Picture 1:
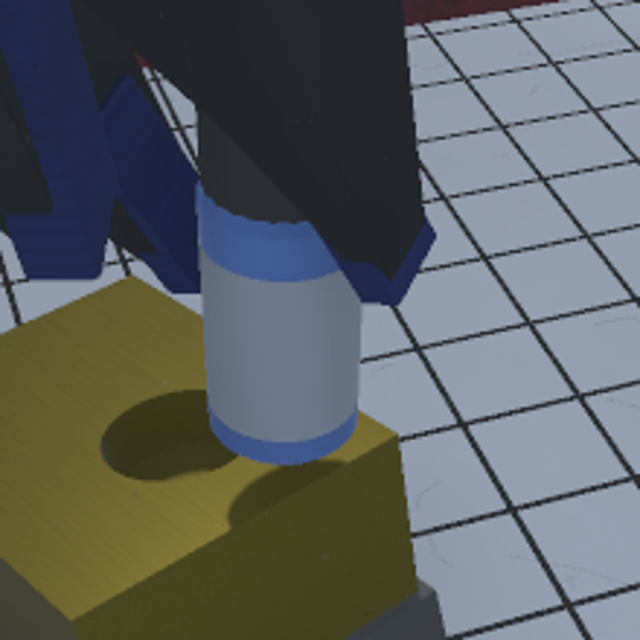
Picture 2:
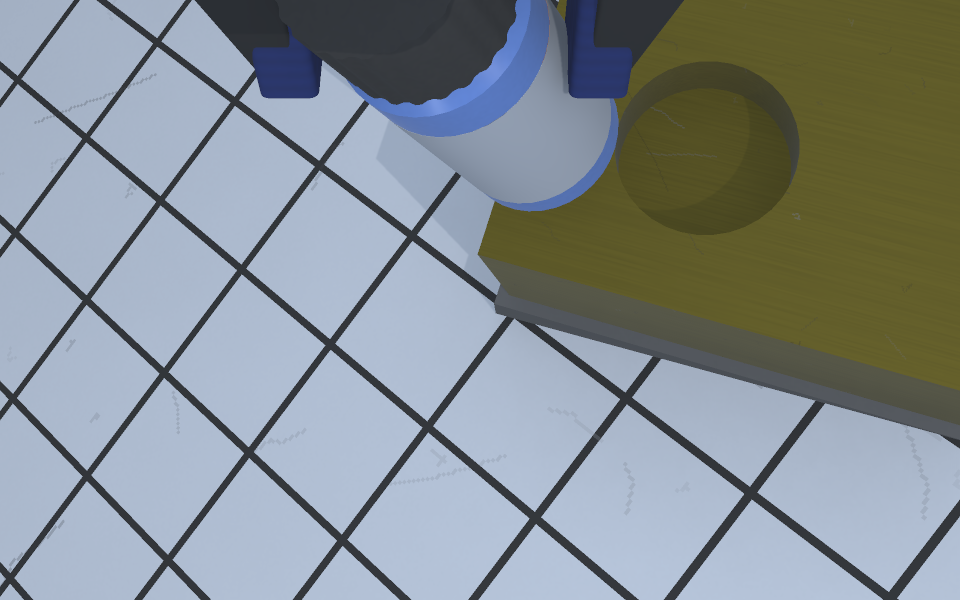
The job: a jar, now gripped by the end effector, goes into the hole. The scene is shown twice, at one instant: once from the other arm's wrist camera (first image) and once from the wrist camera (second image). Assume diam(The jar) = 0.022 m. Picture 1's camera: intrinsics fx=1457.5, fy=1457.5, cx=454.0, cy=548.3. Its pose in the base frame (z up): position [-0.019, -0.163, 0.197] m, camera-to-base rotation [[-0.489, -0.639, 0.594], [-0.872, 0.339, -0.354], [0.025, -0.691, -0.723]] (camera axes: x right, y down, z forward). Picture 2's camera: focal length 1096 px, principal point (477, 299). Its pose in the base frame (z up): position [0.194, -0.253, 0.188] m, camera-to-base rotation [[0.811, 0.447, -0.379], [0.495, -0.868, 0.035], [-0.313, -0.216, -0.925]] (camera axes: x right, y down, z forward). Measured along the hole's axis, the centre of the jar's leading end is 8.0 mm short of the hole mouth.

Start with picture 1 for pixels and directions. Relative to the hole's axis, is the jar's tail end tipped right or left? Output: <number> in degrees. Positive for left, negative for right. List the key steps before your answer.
Leading end at (283, 424)
30 mm back along its center line: (282, 256)
If it were straight, that would be at (249, 244)
The difference has a component of 27.9 px right
At about 7.39 px/mm, that's 27.9 / 7.39 = 3.8 mm
Its tail end leans asin(3.8 / 30) = 7° that way, so its leading end points left
Answer: -7

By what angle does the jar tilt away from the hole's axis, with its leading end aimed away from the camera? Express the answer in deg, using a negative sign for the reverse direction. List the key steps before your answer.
If it were straight, the jar would be seen about 56° from end-on
It's seen about 49° from end-on
Its tail end leans 56 - 49 = 7° towards the camera, so its leading end points away from the camera
Answer: 7

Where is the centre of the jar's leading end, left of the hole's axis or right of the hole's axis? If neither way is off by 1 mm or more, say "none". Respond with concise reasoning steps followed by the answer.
Leading end at (283, 424), hole at (179, 433)
Gap along the axis ≈ 8.0 mm
Pushed straight in, it lands at (291, 467)
Its miss has a component of 102.4 px right
Scale that way ≈ 6.45 px/mm
Offset = 102.4 / 6.45 = 15.9 mm
Answer: right

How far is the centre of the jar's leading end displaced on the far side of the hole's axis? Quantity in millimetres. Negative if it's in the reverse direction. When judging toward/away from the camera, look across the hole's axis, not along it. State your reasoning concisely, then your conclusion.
Picture 1: leading end at (283, 424), hole at (179, 433)
Picture 2: leading end at (543, 137), hole at (705, 146)
Let g be the gap along the axis, d the offset away from picture 1's camera, and s the offset to the right in picture 1
s ≈ 15.9 mm
In picture 1 it looks -2.1 mm out along the axis: 0.84 g + 0.55 d - 0.02 s = -2.1
In picture 2 it looks -0.4 mm out along the axis: 0.31 g - 0.59 d - 0.75 s = -0.4
Solving: g = 7.9 mm, d = -15.4 mm
Answer: -15.4
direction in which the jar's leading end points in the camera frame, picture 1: [-0.08, 0.70, 0.71]
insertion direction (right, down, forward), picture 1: [0.08, 0.77, 0.64]
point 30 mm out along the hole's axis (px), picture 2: (714, 65)
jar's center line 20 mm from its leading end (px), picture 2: (494, 84)
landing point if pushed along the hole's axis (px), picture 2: (549, 154)
